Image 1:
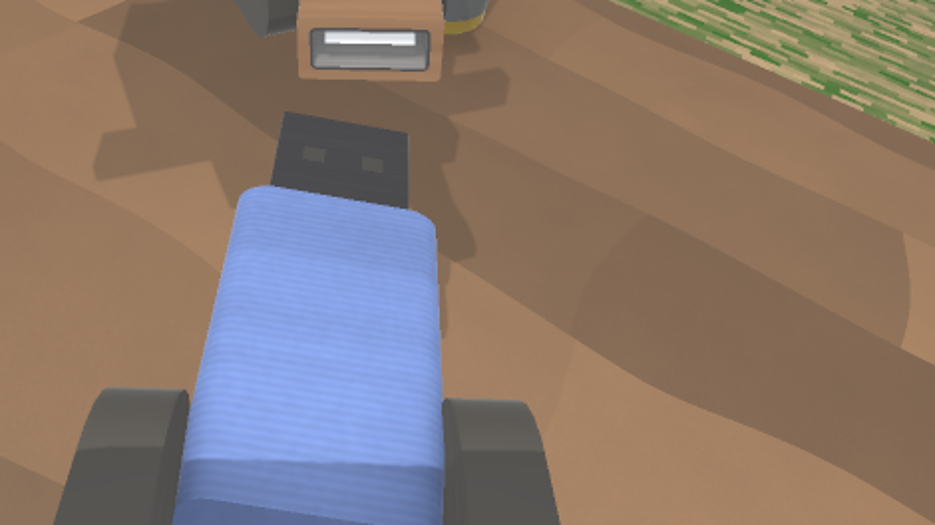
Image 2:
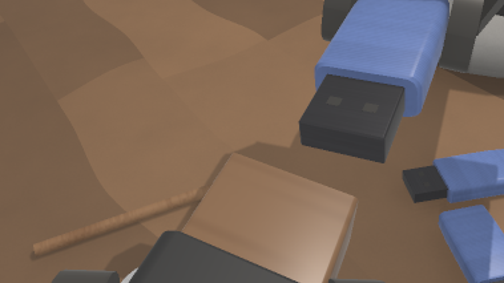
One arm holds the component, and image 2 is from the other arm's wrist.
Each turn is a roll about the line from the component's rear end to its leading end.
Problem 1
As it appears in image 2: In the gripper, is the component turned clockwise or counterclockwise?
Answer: counterclockwise

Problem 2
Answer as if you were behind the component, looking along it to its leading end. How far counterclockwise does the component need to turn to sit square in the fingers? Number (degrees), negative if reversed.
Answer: 8
